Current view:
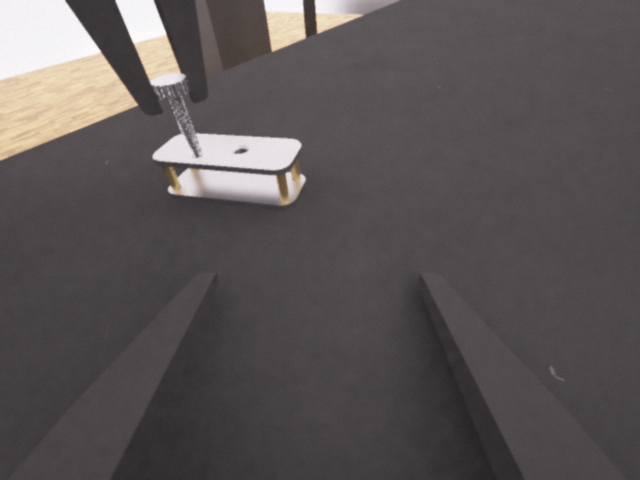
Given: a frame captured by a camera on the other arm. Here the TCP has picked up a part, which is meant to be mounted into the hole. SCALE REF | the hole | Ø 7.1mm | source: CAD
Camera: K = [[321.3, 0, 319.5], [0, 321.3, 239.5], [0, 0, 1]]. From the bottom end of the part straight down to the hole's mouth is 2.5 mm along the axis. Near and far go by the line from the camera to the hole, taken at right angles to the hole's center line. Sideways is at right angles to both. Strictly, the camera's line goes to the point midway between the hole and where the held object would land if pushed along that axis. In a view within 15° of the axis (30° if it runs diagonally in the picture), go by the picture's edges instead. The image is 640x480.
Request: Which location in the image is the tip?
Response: (197, 156)
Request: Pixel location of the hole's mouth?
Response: (240, 149)
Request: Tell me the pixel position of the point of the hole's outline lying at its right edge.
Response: (247, 147)
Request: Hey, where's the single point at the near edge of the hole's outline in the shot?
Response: (241, 152)
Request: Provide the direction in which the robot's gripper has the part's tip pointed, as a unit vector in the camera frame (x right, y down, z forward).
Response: [0.07, 0.71, 0.70]
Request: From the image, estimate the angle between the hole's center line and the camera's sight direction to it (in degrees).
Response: 64°
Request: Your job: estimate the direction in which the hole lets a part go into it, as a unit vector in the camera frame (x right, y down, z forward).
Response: [0.07, 0.72, 0.69]
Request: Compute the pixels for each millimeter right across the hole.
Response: 2.0
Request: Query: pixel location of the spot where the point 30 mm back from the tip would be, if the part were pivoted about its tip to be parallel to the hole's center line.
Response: (173, 91)
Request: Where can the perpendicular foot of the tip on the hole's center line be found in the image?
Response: (239, 144)
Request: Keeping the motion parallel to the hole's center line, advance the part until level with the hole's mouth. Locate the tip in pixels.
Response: (199, 160)
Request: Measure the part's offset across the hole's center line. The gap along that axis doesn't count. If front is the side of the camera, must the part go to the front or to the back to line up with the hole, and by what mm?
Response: To the back, 1.7 mm.
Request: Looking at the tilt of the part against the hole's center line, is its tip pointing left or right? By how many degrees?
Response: right, 1°
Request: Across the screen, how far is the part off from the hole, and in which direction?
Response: 20.8 mm to the left
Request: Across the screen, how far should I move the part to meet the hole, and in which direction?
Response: 20.8 mm to the right
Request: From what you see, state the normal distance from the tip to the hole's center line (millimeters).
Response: 20.9 mm
